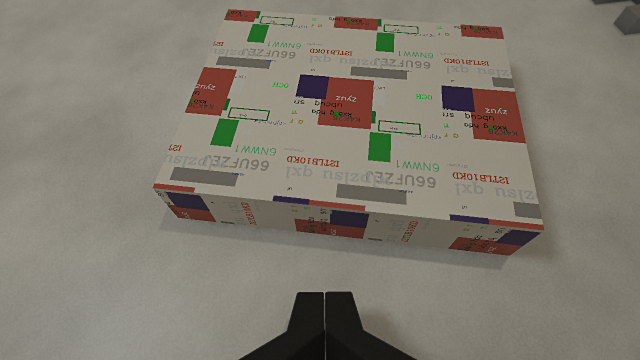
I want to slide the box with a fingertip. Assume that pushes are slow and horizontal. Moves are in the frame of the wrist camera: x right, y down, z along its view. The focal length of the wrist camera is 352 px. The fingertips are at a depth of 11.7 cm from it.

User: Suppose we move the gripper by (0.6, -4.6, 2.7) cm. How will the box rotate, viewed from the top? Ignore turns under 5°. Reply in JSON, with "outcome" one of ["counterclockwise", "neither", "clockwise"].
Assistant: {"outcome": "neither"}

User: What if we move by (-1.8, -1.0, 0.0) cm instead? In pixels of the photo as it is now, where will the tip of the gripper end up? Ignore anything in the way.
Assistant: (270, 278)
